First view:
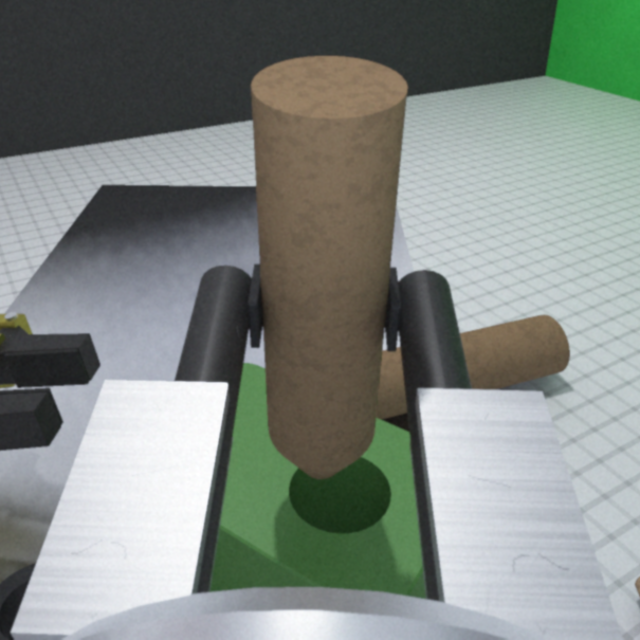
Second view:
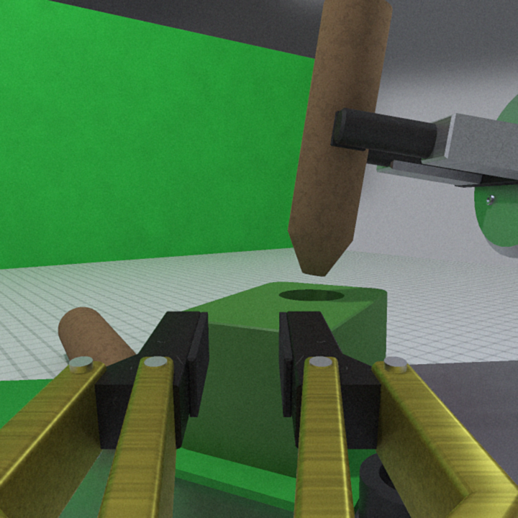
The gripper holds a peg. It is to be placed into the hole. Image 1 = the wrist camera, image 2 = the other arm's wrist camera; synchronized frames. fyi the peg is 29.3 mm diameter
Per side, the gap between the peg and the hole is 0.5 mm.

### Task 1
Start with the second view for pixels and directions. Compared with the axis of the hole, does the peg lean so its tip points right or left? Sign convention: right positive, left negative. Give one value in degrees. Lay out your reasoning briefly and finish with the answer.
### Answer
Tip at [313, 274]
50 mm back along its center line: [332, 162]
If it were straight, that would be at [314, 160]
The difference has a component of 17.7 px right
At about 2.3 px/mm, that's 17.7 / 2.3 = 7.7 mm
Its back end leans asin(7.7 / 50) = 9° that way, so its tip points left
Answer: -9

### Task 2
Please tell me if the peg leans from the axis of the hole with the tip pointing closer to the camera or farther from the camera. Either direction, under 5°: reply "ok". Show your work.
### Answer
If it were straight, the peg would be seen about 82° from end-on
It's seen about 84° from end-on
Its back end leans 84 - 82 = 2° farther from the camera, so its tip points closer to the camera
Answer: ok

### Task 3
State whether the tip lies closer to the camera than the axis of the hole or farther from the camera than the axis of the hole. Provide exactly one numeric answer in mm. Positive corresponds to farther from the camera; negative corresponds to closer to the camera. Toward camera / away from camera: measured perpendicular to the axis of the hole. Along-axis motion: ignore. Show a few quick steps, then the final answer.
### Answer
The second view: tip at [313, 274], hole at [311, 294]
The first view: tip at [320, 463], hole at [339, 490]
Let g be the gap along the axis, d the offset away from the second view's camera, and s the offset to the right in the second view
s ≈ 1.0 mm
In the second view it looks 9.2 mm out along the axis: 0.98 g + 0.18 d = 9.2
In the first view it looks -5.8 mm across the axis (right is positive): 0.99 d - 0.15 s = -5.8
Solving: g = 10.4 mm, d = -5.7 mm
Answer: -5.7

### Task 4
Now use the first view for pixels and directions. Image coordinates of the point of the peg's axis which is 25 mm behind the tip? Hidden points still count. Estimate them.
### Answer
[322, 405]

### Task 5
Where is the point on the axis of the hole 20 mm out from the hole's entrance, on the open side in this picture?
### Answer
[341, 438]

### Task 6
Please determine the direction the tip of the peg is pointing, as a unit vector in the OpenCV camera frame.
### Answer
[-0.01, 0.81, 0.58]

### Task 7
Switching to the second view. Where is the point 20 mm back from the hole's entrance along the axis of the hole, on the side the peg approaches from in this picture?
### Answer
[311, 251]

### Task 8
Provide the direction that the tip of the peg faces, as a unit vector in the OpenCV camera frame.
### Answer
[-0.15, 0.98, 0.10]

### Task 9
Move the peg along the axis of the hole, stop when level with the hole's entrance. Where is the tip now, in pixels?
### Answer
[313, 297]

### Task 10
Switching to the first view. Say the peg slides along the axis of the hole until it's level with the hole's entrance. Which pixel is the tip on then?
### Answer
[320, 489]

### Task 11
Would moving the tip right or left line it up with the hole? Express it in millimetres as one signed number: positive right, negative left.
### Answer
5.8

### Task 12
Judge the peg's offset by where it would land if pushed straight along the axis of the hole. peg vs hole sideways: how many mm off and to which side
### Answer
5.8 mm, left
